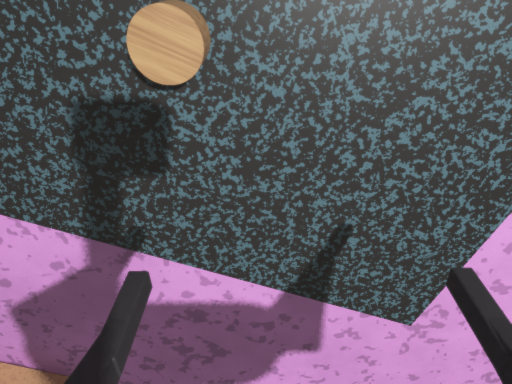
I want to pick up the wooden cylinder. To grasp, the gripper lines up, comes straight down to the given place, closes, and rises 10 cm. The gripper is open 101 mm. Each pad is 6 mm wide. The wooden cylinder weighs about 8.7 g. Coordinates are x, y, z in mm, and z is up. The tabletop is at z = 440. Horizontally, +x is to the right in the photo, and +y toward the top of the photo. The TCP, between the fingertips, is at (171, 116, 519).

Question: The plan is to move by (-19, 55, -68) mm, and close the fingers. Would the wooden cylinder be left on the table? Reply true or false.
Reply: true

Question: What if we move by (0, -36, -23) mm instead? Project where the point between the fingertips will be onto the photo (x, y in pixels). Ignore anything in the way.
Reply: (288, 299)

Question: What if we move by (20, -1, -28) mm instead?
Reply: (339, 231)

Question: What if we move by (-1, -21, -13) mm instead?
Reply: (290, 292)
